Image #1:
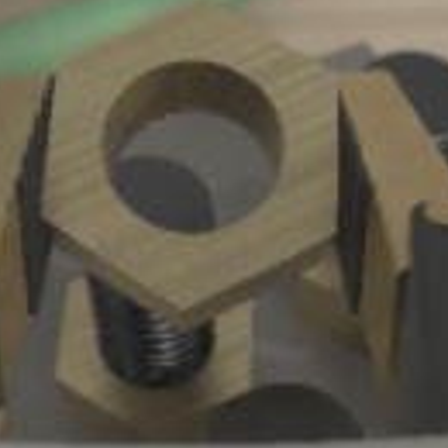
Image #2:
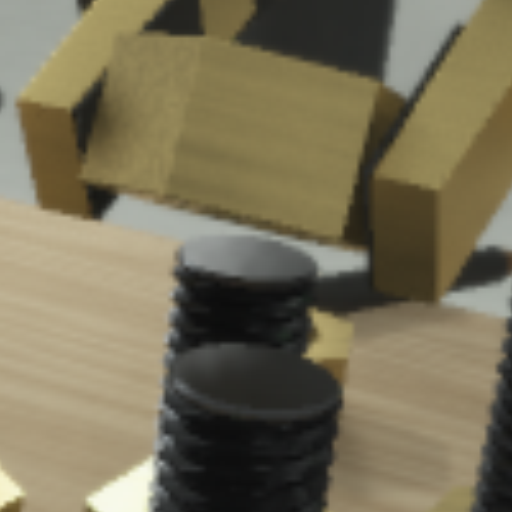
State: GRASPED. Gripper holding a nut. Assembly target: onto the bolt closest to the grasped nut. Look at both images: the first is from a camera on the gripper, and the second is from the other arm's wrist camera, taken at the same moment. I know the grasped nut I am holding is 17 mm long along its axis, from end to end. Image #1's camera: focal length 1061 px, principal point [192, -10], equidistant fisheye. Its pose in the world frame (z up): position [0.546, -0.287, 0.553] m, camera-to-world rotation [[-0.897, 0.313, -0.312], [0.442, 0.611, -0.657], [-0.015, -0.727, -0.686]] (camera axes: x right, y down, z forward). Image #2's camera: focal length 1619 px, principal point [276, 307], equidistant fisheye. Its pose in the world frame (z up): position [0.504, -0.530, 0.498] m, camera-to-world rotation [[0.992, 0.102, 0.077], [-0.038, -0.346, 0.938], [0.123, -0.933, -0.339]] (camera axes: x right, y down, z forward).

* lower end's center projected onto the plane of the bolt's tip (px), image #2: [225, 340]
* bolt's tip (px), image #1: [144, 206]
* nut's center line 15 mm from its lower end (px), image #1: [193, 150]
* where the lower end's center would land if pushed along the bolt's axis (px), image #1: [194, 248]
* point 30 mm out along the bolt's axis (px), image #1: [131, 61]
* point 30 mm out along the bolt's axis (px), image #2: [290, 107]
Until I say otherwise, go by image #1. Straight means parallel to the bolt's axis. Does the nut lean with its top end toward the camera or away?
toward
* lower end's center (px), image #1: [193, 187]
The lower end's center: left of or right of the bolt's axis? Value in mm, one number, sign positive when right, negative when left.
6.6
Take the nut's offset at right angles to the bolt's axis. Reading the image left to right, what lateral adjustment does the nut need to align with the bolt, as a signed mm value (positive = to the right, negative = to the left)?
-6.6 mm
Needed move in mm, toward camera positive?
-7.5 mm
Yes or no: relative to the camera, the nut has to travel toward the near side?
No
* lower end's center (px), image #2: [240, 221]
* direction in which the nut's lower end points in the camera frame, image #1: [0.00, 0.45, 0.89]
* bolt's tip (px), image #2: [255, 375]
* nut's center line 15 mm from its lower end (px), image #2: [273, 91]
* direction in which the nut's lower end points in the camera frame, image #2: [-0.24, 0.97, 0.02]
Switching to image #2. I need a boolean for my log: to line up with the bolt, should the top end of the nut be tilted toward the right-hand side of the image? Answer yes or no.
no
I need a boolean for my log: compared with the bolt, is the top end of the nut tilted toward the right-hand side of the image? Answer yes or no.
yes
